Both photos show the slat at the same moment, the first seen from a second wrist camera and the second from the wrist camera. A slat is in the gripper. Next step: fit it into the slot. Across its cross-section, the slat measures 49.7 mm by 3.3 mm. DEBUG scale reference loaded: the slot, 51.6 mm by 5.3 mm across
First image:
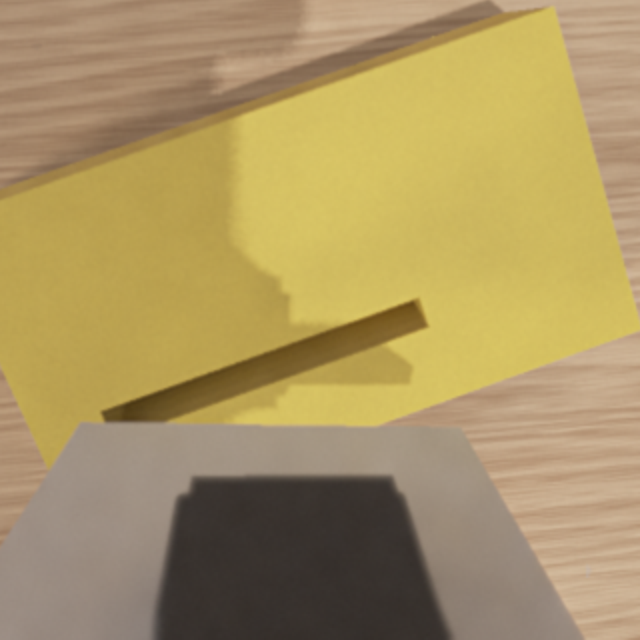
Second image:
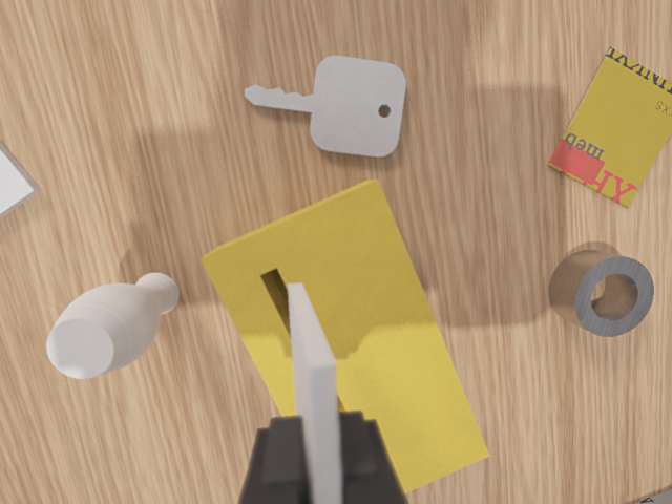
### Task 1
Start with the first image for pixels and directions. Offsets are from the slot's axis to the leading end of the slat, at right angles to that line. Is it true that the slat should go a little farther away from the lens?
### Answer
No
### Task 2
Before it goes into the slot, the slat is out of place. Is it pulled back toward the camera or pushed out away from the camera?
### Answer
Pushed out
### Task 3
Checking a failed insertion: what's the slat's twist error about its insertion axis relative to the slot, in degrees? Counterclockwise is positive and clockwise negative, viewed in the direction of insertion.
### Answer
-21.3°
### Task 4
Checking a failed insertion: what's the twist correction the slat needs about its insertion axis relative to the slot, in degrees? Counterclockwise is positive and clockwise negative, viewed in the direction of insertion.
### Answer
21.3°
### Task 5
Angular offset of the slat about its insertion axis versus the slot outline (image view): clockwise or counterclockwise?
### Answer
clockwise
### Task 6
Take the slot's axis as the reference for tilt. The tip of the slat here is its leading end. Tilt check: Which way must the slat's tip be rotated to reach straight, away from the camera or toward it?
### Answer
The tip must be rotated 5.7° toward the camera.
